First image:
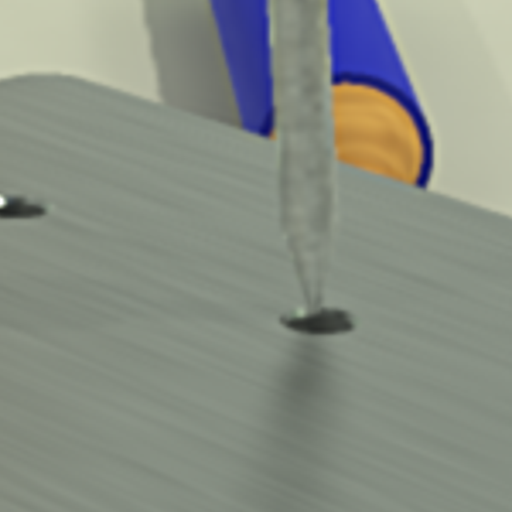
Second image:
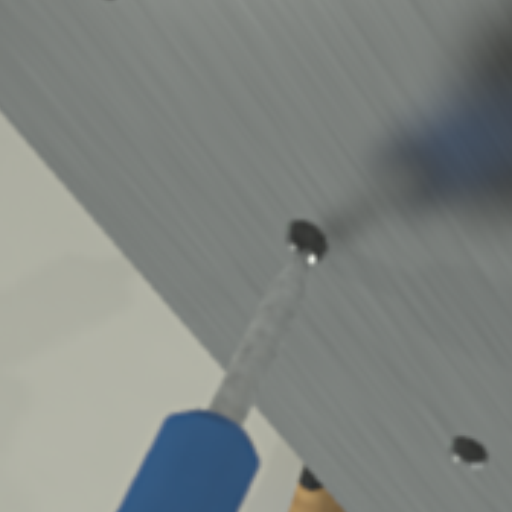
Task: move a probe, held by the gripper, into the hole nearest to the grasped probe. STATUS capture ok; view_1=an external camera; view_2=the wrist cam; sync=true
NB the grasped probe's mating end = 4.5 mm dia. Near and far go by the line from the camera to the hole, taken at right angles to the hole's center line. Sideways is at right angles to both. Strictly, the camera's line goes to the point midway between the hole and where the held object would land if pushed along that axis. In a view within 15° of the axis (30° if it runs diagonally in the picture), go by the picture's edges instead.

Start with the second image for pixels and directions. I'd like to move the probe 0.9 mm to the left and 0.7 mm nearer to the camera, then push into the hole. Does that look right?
No. Tilt the probe's tail end 9.8° to the left and 9.0° nearer to the camera, pivoting on its tip. Then make that move, and slide it straight in.

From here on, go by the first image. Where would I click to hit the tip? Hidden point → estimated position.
(315, 313)

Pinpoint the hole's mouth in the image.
(319, 320)

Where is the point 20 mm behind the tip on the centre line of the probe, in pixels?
(300, 57)

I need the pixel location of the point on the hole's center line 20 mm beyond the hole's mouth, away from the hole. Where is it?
(324, 73)

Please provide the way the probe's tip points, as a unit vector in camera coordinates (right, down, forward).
[0.07, 1.00, 0.07]

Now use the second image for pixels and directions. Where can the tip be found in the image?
(308, 249)

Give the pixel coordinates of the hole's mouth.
(306, 240)

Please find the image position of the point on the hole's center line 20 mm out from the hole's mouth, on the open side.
(227, 340)

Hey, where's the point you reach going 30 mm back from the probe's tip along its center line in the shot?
(209, 448)

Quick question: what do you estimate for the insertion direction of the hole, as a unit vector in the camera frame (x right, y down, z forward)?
[0.43, -0.71, 0.56]

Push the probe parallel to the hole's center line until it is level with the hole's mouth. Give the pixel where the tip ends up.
(308, 248)

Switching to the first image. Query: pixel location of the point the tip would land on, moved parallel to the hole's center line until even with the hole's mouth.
(314, 316)
